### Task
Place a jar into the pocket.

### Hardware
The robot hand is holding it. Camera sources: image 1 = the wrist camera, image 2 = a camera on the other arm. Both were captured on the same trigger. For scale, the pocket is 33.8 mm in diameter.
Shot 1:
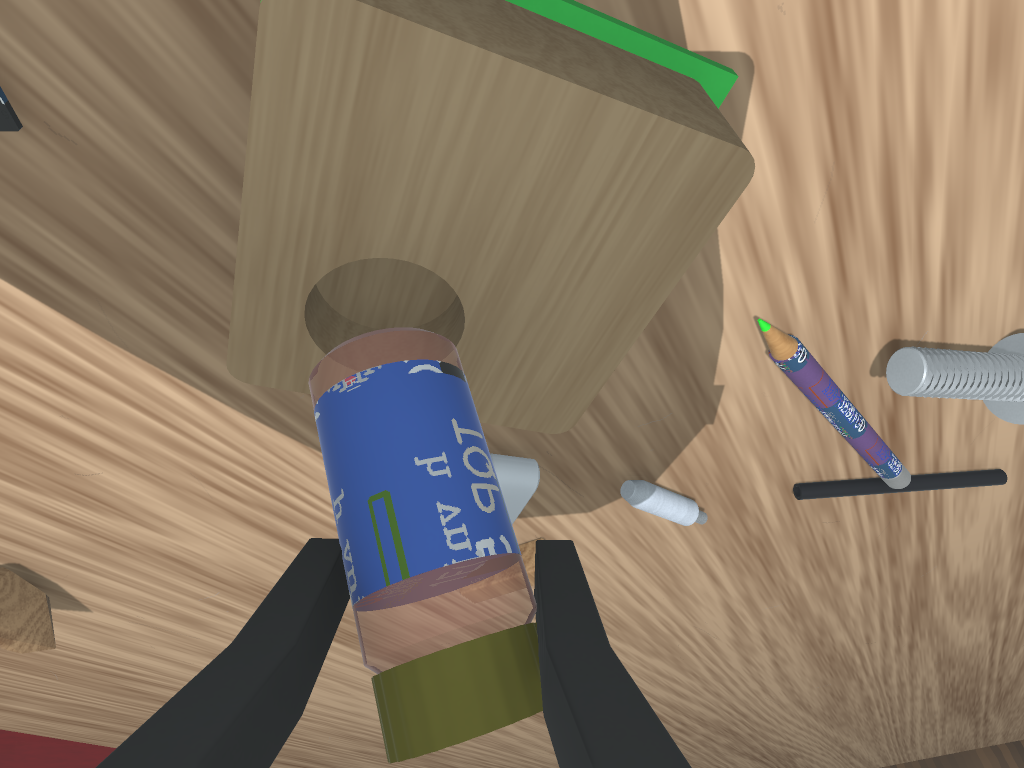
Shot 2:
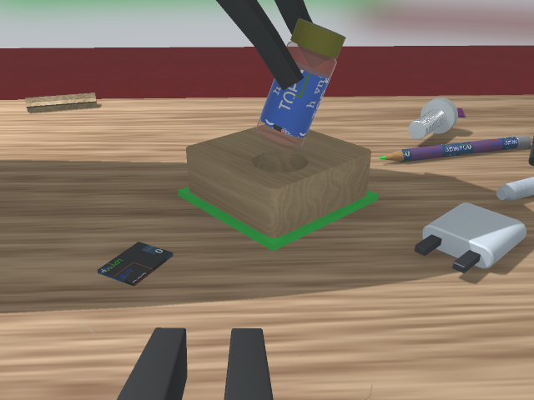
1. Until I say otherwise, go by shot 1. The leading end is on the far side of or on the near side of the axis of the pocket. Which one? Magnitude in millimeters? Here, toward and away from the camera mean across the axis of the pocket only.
Near side, 2 mm
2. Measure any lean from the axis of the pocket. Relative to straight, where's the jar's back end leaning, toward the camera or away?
It's leaning away from the camera.
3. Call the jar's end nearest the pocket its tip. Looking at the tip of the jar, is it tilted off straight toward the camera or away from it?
Toward
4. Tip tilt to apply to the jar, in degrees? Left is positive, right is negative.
-15°
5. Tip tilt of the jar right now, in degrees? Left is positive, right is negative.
+15°
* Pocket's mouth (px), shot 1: (386,322)
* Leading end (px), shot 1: (383,363)
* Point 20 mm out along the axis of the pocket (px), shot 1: (383,391)
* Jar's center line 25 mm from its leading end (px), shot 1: (413,480)
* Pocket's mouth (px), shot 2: (280,161)
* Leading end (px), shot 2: (278,139)
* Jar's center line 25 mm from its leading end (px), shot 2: (293,99)
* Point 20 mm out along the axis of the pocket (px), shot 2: (280,129)
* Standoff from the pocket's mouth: 14 mm
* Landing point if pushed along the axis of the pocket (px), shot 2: (277,160)
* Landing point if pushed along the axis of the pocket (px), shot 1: (385,316)
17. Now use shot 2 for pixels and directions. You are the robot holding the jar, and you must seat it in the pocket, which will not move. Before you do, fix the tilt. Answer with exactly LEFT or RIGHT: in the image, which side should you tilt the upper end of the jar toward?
LEFT
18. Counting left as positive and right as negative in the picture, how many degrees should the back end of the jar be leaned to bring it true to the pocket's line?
20°
